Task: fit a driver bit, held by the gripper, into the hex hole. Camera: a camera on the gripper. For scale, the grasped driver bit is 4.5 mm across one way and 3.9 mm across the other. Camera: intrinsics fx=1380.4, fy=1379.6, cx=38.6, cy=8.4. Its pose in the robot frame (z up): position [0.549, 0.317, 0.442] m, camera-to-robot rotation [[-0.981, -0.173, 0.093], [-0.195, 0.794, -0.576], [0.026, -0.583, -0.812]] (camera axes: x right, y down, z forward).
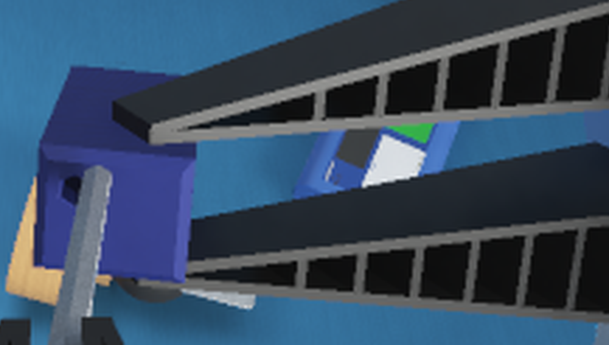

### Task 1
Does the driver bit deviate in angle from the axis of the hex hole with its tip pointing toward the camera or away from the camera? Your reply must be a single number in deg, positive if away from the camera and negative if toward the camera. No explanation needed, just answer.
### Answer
2
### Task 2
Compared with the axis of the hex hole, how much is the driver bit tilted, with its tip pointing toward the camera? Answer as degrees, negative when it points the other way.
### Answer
-2
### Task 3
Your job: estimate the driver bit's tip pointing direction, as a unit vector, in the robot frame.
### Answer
[0.03, -0.75, -0.67]
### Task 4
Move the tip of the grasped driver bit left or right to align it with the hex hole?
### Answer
Left
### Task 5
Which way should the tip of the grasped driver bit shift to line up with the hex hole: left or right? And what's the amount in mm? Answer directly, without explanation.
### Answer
Left, 3 mm
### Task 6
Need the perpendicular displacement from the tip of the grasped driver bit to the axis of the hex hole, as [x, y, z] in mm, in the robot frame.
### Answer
[3.3, 2.5, -3.0]
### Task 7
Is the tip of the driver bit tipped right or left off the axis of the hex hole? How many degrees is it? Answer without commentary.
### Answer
Left, 2°
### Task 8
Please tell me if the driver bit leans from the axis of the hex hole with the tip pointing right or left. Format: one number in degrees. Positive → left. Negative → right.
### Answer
2
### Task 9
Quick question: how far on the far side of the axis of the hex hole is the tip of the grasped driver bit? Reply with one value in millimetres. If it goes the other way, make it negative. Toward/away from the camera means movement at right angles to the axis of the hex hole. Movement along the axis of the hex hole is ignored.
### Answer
-4
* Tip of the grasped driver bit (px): (97, 177)
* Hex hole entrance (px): (74, 190)
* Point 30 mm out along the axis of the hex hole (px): (48, 272)
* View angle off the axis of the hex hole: 22°
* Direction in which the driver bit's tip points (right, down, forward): [0.10, -0.21, 0.97]
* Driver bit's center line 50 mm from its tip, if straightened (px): (55, 329)
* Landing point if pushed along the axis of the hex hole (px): (99, 171)
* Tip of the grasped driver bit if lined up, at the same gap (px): (72, 197)
